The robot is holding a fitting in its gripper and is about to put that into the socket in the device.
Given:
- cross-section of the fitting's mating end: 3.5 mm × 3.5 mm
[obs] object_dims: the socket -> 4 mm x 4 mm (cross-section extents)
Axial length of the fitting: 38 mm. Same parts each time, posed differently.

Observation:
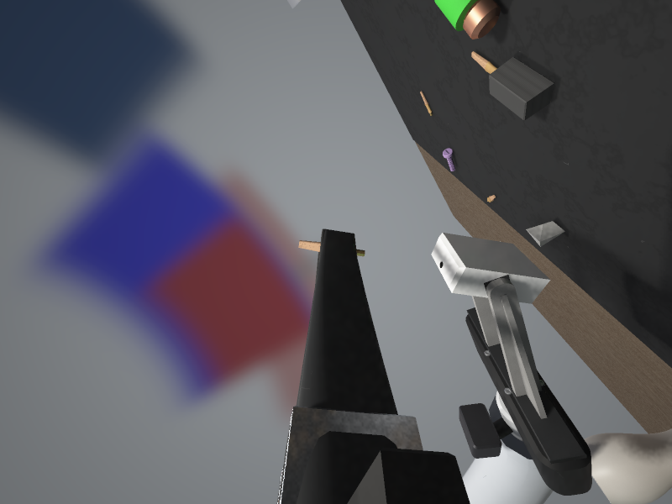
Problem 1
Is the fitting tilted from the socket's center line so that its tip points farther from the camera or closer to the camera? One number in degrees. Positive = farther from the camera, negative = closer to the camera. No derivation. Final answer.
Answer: 0.0
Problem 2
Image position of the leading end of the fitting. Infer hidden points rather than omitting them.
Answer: (364, 253)

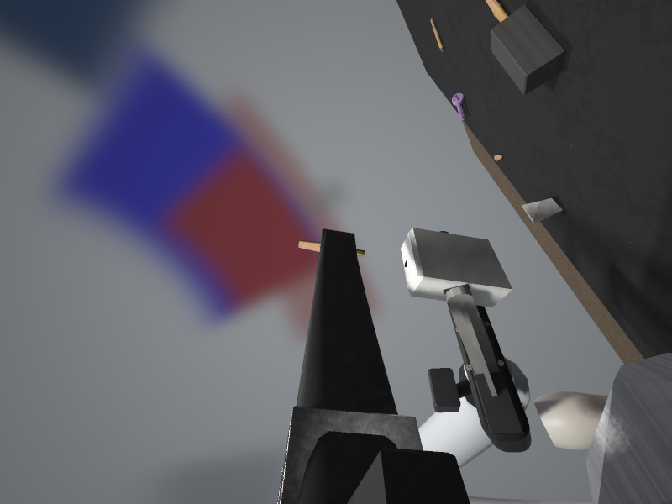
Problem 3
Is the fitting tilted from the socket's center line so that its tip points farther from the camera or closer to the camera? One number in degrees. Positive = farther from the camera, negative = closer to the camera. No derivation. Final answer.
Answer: -0.8
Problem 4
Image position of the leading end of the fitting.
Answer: (364, 253)

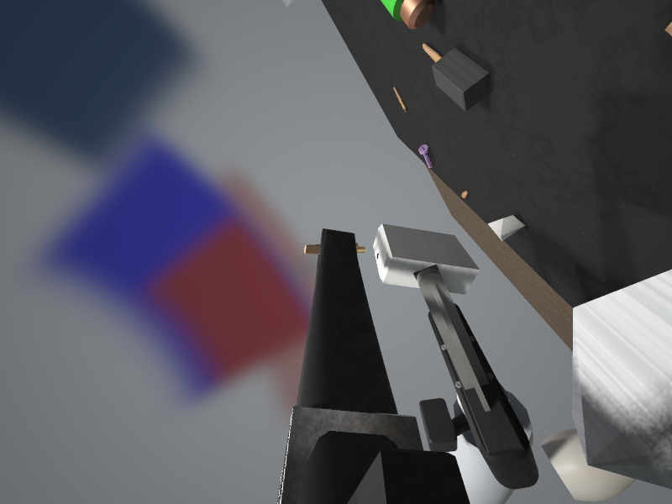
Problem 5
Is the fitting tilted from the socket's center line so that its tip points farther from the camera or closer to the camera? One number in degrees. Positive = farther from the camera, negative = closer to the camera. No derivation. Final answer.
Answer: 22.4
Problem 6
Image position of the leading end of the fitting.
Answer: (364, 249)

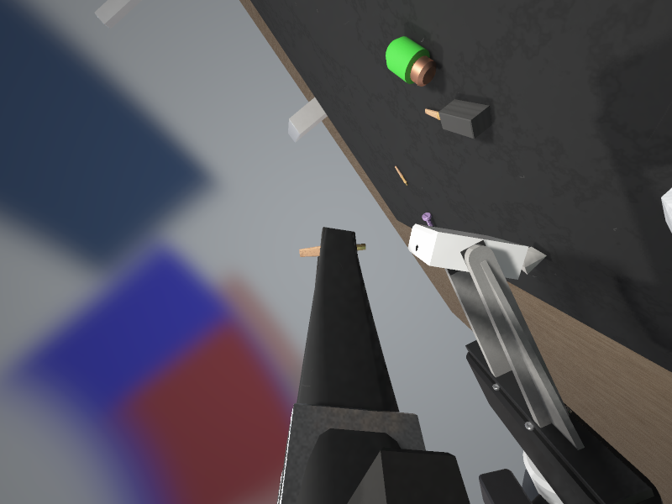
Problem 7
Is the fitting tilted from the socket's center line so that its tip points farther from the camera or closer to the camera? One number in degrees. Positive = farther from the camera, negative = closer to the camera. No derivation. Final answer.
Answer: -1.1
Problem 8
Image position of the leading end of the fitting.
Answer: (365, 246)

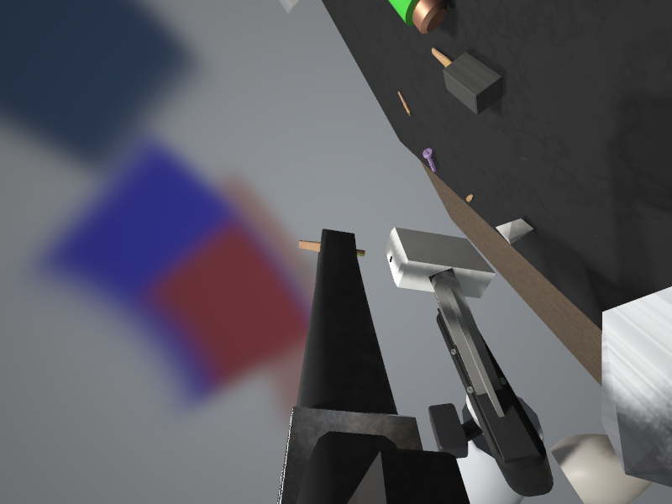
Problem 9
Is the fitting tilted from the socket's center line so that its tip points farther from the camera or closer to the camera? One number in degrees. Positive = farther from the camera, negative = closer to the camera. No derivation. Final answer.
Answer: 0.0
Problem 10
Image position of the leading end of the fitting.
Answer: (364, 253)

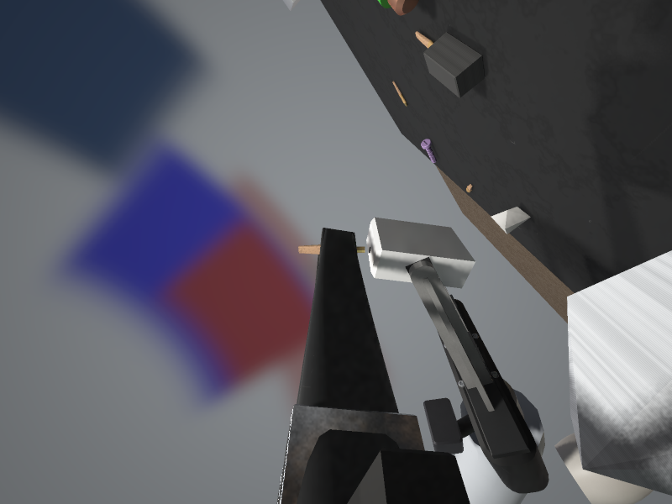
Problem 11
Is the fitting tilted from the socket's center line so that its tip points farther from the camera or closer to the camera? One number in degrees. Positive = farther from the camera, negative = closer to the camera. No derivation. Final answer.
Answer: -4.9
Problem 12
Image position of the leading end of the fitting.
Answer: (364, 249)

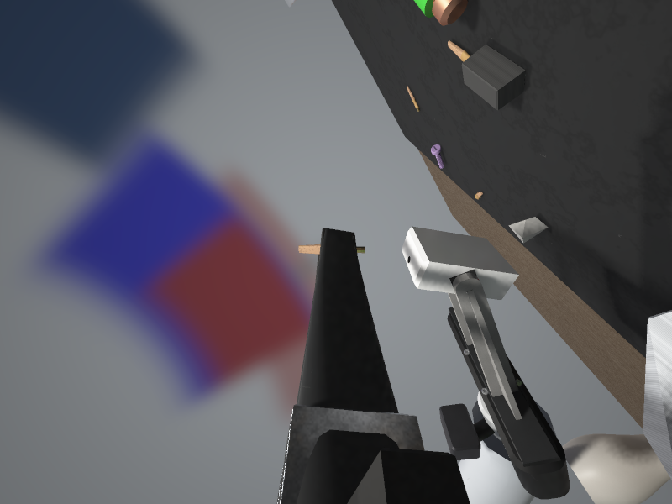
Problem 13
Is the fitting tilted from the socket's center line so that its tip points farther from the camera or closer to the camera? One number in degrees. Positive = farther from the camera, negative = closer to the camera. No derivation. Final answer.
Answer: -5.3
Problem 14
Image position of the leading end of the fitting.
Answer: (364, 249)
